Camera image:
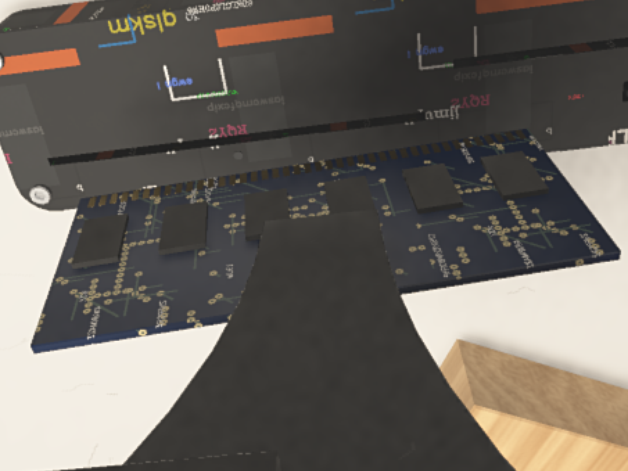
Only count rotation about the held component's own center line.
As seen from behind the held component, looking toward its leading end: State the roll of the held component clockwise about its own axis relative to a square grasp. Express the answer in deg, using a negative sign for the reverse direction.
-0.2
